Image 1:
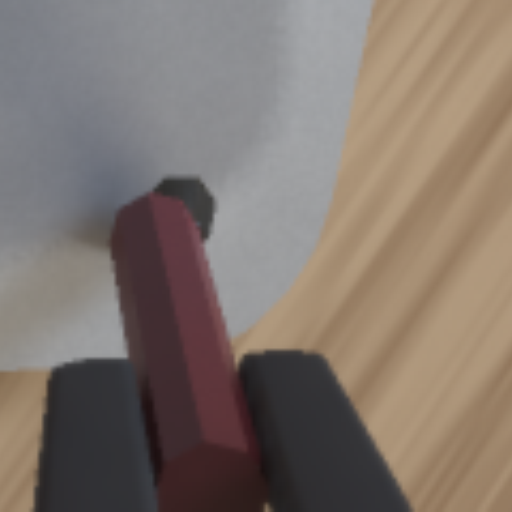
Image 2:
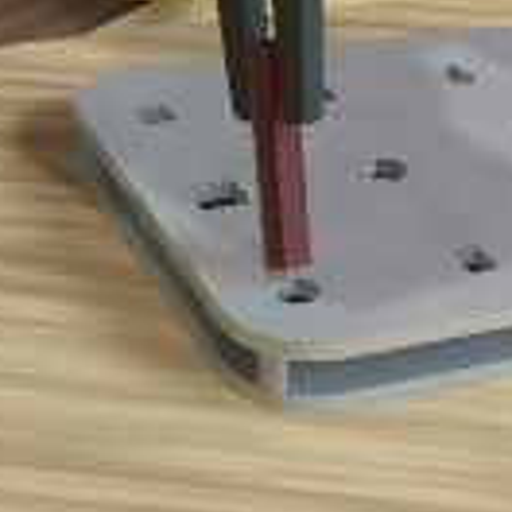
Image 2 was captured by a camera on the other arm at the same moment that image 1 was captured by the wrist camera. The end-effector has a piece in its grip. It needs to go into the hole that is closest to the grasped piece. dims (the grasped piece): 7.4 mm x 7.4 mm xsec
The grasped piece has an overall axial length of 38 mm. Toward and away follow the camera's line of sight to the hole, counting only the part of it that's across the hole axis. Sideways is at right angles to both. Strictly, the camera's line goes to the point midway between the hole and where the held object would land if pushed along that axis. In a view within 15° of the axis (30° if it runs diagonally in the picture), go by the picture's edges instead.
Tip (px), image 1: [154, 236]

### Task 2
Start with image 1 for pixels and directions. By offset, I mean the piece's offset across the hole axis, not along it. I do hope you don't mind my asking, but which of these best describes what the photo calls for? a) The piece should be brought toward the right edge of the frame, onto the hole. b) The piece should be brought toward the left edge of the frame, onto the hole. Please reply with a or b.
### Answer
a

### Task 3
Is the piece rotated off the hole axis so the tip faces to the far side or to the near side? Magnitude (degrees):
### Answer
Far side, 17°

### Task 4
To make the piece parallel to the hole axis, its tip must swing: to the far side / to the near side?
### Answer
Near side
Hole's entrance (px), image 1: [174, 220]
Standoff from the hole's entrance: 3 mm

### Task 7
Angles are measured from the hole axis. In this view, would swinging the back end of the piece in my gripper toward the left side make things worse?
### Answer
Yes

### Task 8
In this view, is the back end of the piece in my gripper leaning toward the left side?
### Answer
Yes
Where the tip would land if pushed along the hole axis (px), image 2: [287, 279]
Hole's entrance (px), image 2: [294, 290]
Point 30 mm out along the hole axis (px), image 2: [304, 127]
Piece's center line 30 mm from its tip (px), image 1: [197, 432]
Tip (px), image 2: [288, 264]
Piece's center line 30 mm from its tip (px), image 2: [273, 85]

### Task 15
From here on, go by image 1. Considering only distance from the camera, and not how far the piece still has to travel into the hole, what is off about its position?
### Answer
It is too close to the camera

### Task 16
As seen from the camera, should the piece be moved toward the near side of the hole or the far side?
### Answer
far
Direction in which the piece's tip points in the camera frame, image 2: [0.07, 0.96, 0.26]
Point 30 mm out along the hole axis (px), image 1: [357, 421]
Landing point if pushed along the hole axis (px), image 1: [139, 219]
